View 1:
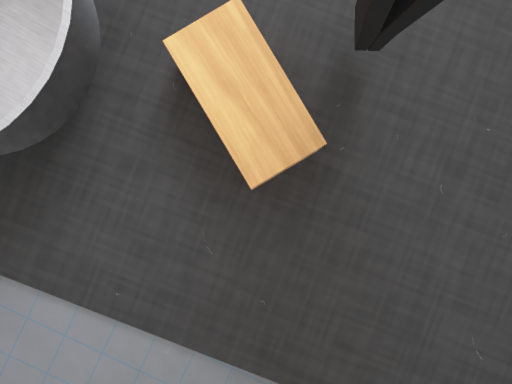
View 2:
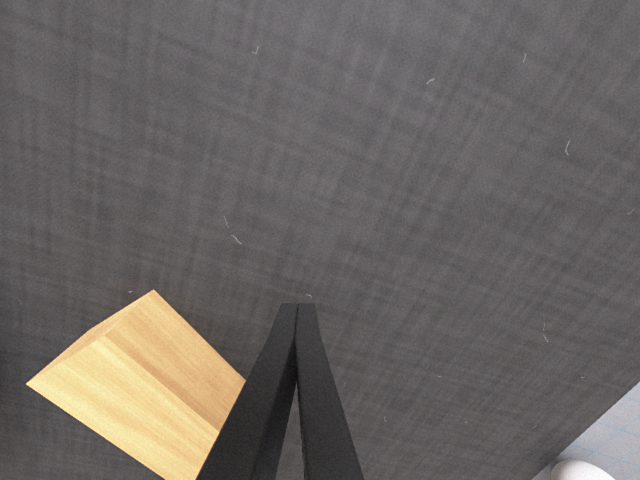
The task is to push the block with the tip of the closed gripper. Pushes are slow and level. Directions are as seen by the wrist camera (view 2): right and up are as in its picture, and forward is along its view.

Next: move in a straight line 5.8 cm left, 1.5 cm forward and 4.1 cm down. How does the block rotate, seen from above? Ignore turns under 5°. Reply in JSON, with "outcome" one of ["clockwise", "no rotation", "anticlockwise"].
{"outcome": "clockwise"}

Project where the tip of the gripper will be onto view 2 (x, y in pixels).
[171, 406]

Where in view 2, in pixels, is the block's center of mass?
[167, 391]
